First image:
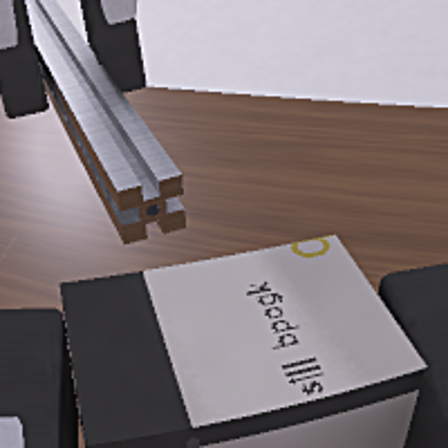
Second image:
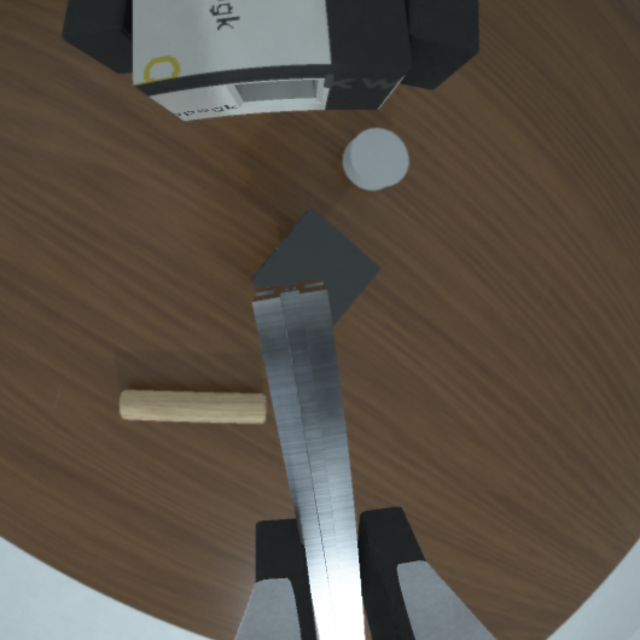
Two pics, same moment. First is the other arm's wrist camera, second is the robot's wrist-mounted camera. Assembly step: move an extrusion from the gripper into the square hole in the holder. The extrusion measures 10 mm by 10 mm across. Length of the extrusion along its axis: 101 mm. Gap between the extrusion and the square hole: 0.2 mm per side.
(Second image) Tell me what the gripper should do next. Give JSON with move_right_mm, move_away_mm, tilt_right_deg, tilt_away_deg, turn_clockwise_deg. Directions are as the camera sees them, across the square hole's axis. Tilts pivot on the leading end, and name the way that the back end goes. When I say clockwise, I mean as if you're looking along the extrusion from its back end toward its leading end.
{"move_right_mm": -0.1, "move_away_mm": -2.3, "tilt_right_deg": -7, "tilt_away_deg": 1, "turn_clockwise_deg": -2}
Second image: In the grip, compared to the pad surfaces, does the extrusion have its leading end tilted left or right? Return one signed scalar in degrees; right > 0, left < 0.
-6
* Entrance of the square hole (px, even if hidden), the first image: (198, 318)
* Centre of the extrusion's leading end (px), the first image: (152, 210)
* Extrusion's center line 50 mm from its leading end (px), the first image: (73, 80)
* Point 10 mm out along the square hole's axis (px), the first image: (179, 268)
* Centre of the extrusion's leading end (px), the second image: (289, 289)
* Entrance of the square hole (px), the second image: (278, 94)
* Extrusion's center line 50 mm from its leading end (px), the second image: (330, 544)
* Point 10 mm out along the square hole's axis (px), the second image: (282, 165)
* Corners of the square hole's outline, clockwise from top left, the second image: (232, 86), (319, 81), (316, 102), (244, 106)
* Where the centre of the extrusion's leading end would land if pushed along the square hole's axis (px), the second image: (279, 98)
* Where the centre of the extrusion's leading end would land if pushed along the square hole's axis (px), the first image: (198, 332)
